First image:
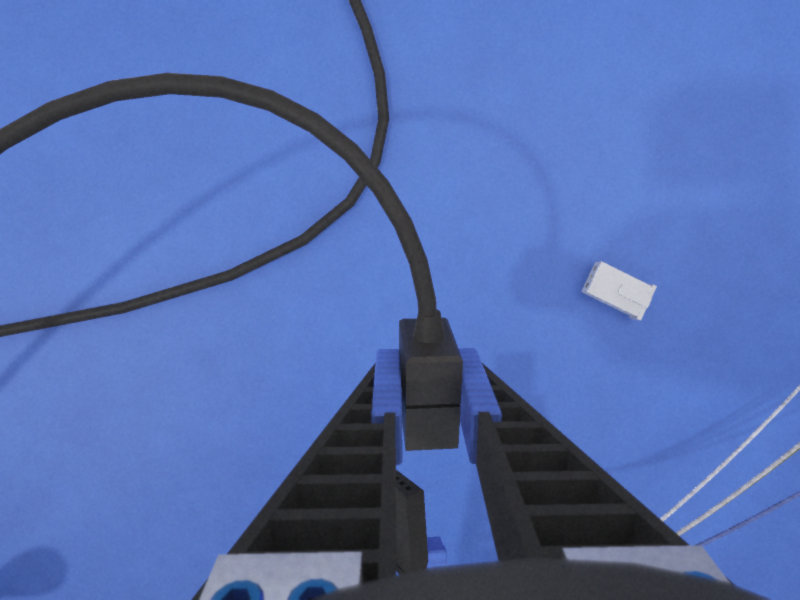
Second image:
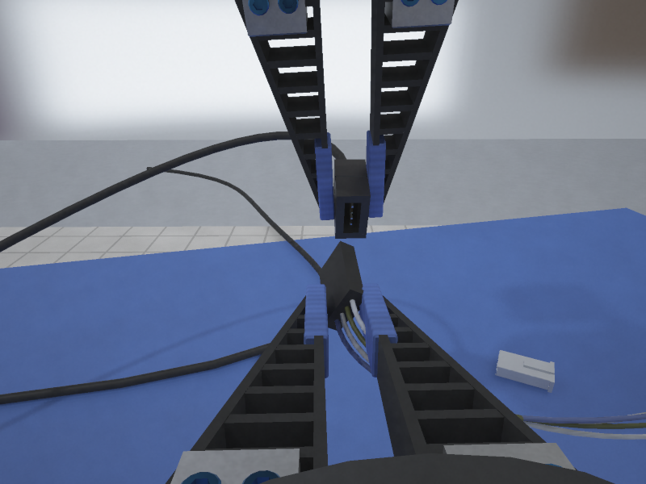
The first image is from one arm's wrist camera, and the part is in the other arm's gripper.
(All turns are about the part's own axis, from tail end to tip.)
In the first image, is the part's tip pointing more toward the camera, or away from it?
toward
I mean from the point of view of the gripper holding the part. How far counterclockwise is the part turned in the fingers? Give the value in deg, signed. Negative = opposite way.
-28.7
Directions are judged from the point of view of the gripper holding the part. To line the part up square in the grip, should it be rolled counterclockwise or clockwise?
counterclockwise
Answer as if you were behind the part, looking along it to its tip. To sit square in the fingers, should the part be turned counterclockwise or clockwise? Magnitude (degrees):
counterclockwise, 28.7°
